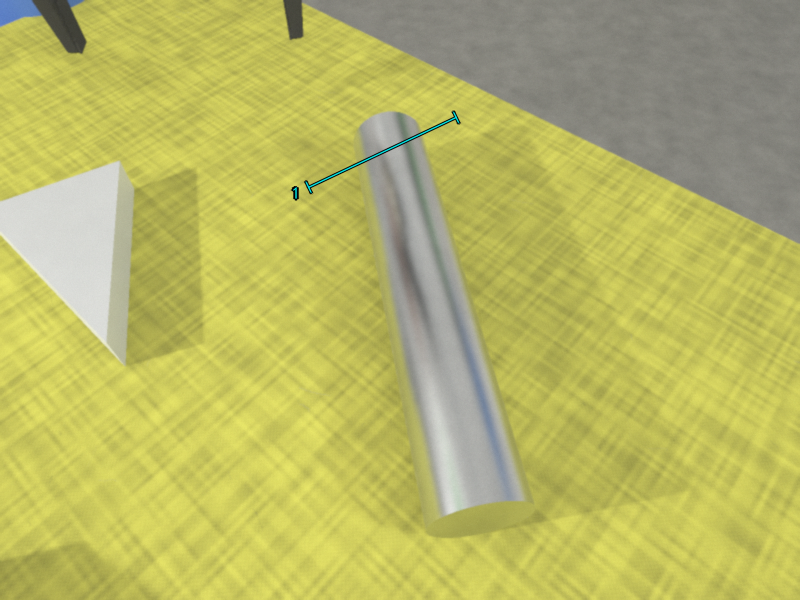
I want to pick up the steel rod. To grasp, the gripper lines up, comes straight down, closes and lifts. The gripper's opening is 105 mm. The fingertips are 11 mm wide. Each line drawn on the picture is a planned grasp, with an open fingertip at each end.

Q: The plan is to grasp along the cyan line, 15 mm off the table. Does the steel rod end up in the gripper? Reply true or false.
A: false

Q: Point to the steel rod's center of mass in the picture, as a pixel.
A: [423, 287]
